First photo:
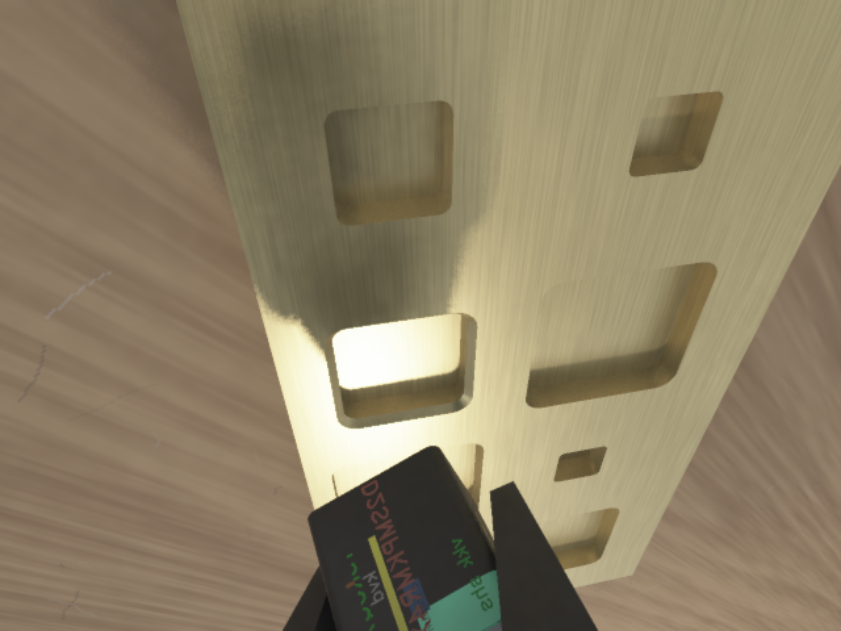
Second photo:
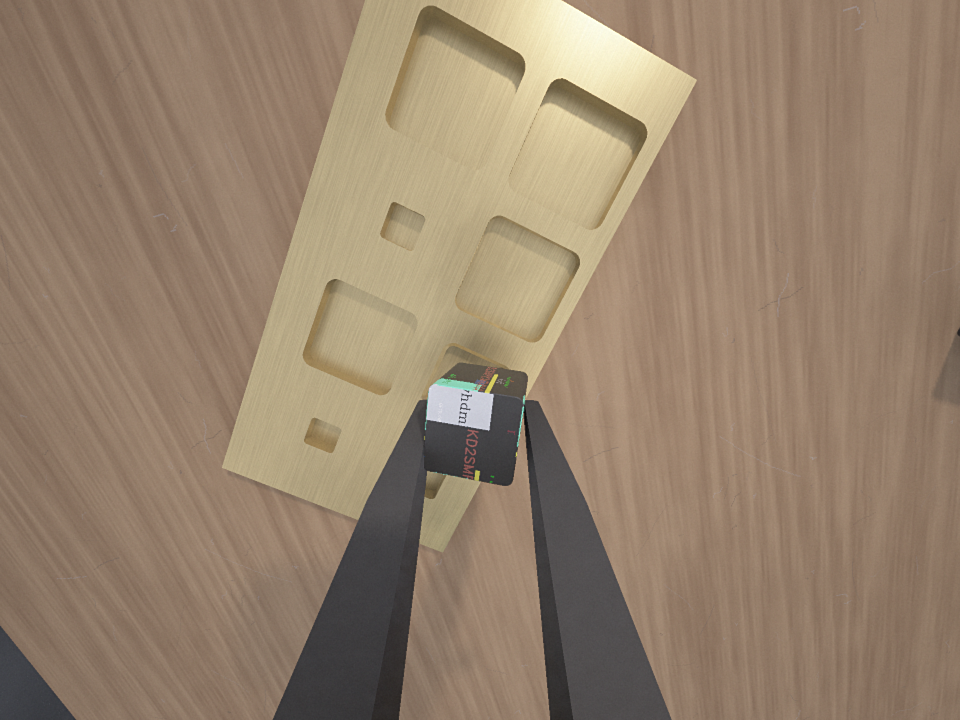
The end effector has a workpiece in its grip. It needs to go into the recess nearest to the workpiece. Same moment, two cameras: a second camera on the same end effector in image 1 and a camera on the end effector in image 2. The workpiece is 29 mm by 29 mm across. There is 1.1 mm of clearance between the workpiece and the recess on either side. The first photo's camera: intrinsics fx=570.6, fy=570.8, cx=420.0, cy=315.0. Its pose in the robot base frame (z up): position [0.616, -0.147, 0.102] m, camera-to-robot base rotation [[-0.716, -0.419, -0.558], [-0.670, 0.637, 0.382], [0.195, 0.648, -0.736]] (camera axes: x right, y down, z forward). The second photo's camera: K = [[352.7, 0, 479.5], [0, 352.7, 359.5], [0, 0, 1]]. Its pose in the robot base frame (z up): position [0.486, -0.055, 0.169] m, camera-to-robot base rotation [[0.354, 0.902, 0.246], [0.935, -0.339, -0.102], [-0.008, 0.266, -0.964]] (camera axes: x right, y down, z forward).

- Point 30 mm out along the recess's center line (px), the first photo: [430, 483]
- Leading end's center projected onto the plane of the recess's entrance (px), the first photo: [376, 401]
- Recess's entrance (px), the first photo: [404, 375]
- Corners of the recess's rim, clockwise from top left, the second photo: [449, 344], [509, 371], [481, 426], [423, 401]
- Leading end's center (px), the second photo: [487, 402]
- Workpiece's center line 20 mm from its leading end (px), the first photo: [432, 599]
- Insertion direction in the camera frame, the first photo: [-0.20, -0.65, 0.74]
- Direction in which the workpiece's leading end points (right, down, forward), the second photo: [0.17, -0.19, 0.97]

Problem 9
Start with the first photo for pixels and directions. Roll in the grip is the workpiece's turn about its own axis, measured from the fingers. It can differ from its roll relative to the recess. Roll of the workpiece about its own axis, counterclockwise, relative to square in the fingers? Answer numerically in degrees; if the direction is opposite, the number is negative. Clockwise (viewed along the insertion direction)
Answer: -6
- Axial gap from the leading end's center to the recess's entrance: 29.1 mm

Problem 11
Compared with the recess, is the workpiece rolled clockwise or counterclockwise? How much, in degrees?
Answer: Counterclockwise, 19°

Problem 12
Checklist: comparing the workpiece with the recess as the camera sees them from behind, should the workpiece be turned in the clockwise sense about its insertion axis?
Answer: Yes

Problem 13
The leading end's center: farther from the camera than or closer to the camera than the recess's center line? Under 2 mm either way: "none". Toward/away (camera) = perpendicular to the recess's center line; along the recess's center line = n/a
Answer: Farther

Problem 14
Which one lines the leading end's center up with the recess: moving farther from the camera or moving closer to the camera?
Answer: Closer
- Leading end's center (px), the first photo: [396, 507]
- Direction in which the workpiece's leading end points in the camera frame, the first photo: [-0.37, -0.61, 0.70]
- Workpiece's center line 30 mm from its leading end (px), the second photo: [472, 431]
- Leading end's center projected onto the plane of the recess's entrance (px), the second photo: [486, 378]

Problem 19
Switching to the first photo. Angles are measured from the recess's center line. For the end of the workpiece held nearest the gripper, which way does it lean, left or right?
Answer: right
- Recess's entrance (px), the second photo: [465, 386]
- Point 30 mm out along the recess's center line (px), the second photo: [462, 412]

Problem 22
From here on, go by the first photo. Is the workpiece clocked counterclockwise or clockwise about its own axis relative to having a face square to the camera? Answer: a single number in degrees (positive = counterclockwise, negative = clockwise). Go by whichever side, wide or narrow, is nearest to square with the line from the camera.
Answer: +11
